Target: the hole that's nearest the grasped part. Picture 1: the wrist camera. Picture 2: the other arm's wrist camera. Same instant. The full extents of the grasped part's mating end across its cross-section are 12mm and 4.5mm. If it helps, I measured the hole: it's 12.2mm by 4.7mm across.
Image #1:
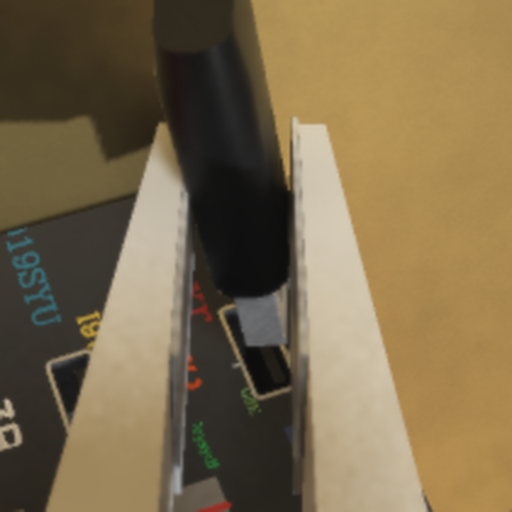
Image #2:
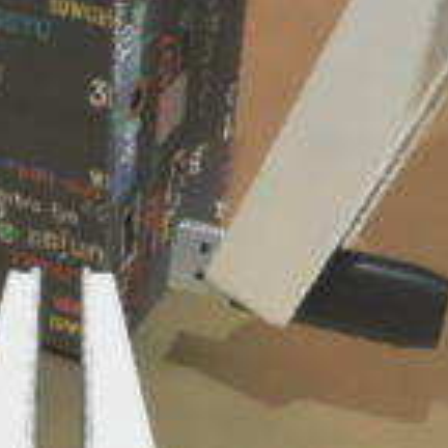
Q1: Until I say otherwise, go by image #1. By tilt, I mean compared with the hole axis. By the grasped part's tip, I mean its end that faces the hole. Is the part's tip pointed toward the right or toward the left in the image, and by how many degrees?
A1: Toward the right, 8°
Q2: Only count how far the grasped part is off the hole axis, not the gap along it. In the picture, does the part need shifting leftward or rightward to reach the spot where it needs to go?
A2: It needs shifting leftward.
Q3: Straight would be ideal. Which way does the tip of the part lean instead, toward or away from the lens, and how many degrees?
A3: Away from the lens, 2°
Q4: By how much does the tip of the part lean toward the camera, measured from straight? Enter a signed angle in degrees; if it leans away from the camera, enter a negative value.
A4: -2°
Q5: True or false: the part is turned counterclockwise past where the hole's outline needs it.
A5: False
